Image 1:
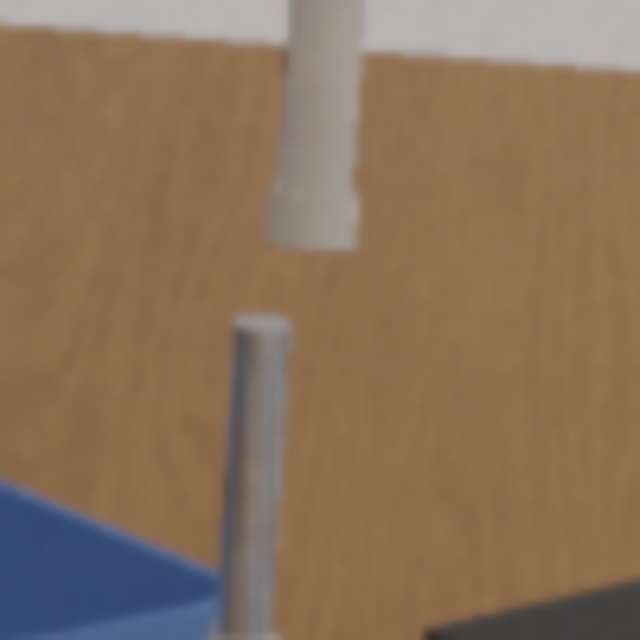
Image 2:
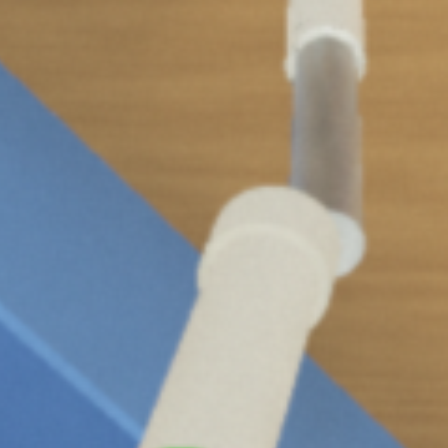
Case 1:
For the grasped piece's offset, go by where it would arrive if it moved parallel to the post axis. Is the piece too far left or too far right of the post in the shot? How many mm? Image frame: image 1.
Right, 6.0 mm
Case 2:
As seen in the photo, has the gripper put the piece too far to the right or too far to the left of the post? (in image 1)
It has put it too far to the right.
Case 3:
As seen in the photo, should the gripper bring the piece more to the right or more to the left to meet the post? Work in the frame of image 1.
It should bring it more to the left.
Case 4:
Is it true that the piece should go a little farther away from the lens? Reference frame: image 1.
No
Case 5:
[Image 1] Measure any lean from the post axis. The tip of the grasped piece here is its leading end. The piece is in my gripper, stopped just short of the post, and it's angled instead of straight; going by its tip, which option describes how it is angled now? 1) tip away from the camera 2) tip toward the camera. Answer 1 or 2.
2
